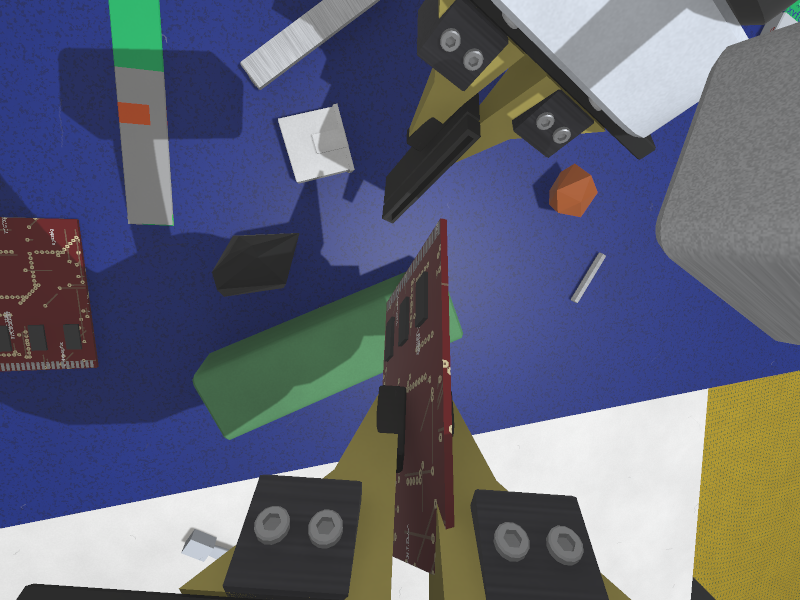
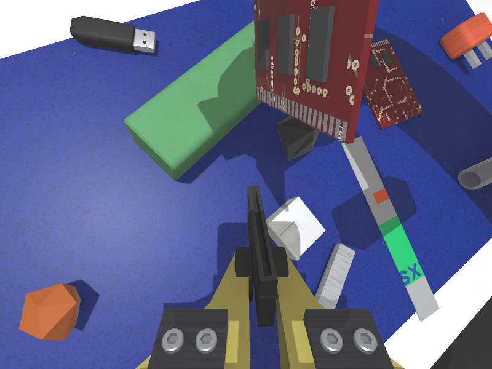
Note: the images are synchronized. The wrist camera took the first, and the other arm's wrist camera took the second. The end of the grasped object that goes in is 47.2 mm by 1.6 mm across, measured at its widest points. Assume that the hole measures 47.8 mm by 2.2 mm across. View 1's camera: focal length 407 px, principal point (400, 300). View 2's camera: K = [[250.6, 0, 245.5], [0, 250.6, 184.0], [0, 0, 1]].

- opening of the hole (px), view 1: (424, 183)
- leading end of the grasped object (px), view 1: (411, 267)
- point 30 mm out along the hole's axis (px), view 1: (421, 255)
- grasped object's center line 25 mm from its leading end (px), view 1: (409, 352)
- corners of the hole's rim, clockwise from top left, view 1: (468, 135), (474, 138), (391, 221), (386, 219)
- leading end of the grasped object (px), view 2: (290, 114)
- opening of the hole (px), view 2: (259, 221)
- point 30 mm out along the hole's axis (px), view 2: (261, 143)
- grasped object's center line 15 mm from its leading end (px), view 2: (293, 50)
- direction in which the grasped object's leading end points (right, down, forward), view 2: [0.05, 0.86, 0.50]
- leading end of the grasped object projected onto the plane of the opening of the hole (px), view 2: (280, 230)
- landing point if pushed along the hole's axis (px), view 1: (417, 165)
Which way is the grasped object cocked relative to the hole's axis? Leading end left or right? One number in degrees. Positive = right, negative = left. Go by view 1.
-2
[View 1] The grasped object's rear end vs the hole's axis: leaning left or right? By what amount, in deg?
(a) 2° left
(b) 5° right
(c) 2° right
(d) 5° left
c
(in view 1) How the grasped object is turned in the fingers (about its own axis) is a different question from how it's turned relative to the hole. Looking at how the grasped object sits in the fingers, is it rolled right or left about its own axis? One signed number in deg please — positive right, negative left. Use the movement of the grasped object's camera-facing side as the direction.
15
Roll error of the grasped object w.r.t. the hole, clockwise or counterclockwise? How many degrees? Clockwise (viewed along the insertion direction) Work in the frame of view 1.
15° counterclockwise
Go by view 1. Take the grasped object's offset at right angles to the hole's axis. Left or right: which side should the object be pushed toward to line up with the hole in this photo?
right
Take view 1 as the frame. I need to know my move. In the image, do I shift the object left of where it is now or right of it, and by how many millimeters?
Right of it, 2.9 mm
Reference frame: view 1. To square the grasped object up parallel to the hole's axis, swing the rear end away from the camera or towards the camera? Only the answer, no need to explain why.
towards
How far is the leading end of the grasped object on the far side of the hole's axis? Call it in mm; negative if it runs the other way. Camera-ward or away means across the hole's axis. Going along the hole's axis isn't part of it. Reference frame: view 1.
-8.2
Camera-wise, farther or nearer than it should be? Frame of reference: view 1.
Nearer
